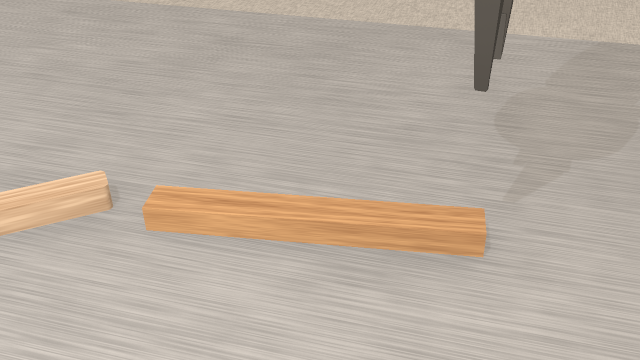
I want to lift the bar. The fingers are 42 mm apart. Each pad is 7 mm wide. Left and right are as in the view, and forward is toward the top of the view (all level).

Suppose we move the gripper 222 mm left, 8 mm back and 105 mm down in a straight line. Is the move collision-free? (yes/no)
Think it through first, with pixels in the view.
Path of the gripper's tip: [488, 73] to [128, 233]
Height above the table: 117 mm to 11 mm
After 230 mm, a finger hits the bar at [164, 204].
Answer: no
